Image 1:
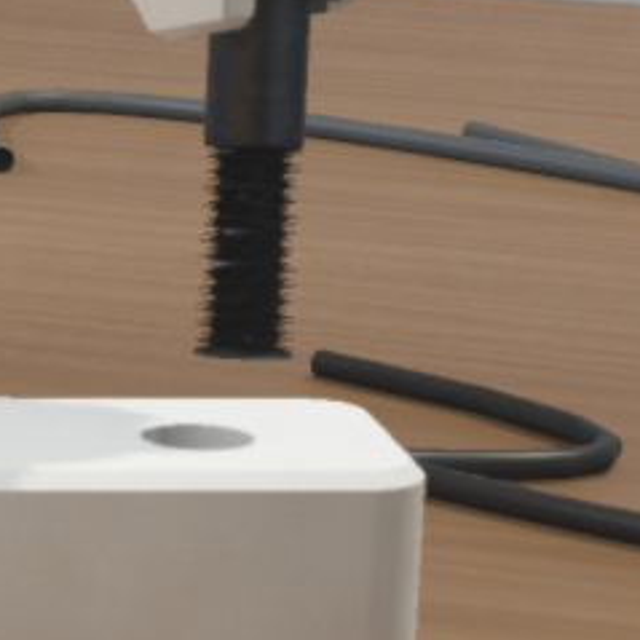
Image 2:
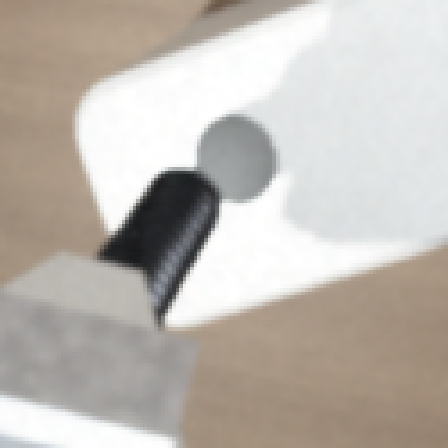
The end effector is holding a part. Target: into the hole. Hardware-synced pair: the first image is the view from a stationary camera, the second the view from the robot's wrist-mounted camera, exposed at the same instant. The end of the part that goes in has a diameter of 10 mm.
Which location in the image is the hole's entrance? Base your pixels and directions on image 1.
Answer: (198, 437)
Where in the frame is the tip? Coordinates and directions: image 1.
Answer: (243, 357)
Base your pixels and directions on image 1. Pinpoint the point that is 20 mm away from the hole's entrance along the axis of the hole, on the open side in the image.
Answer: (207, 231)
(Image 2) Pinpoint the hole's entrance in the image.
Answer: (235, 159)
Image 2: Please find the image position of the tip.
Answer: (184, 201)
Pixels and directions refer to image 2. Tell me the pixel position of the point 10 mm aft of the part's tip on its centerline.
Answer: (152, 253)
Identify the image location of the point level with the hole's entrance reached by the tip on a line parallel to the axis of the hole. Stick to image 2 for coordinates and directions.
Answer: (208, 177)
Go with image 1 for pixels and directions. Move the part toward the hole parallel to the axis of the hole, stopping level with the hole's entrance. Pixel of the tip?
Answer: (239, 434)
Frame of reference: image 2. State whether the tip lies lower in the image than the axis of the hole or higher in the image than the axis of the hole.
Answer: lower
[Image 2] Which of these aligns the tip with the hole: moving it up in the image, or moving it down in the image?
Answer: up
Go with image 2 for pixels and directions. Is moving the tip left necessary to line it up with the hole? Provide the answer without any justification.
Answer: no
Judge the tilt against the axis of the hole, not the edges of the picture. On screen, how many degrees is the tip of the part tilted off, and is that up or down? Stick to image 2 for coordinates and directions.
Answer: 10°, up
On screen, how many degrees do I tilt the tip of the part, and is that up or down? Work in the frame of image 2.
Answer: 10°, down
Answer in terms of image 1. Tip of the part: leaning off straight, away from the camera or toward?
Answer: Toward
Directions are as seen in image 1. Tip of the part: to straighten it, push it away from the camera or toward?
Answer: Away
